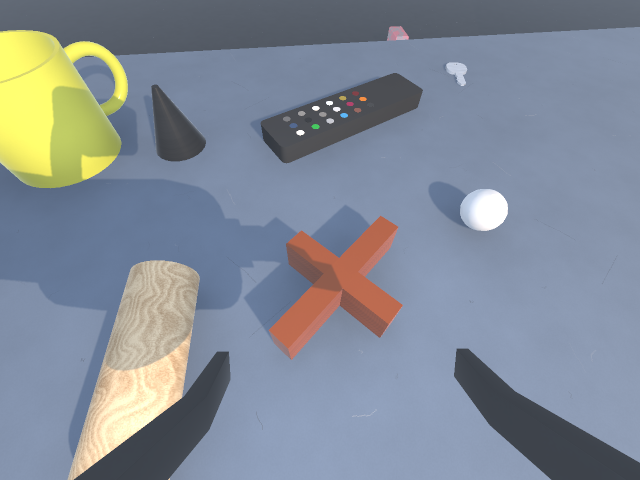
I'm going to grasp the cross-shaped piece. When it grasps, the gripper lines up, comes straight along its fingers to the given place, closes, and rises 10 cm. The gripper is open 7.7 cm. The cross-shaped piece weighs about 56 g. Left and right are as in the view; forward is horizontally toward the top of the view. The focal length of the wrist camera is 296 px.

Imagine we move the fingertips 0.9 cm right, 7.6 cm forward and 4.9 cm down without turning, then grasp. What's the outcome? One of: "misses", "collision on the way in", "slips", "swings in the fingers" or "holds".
slips

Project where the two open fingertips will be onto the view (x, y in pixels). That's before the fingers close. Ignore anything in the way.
[284, 251] and [407, 251]

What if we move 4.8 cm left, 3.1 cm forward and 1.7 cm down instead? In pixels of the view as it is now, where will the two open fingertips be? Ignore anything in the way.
[143, 298] and [317, 296]

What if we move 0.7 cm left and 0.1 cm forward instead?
[209, 363] and [434, 360]

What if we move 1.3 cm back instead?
[222, 409] and [465, 405]

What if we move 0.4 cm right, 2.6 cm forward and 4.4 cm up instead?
[222, 227] and [509, 226]

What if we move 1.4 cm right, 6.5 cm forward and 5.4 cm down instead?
[291, 271] and [416, 270]

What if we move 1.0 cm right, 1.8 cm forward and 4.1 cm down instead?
[277, 343] and [434, 341]

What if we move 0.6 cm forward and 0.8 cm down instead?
[237, 352] and [442, 350]

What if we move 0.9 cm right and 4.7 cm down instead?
[273, 386] and [435, 384]
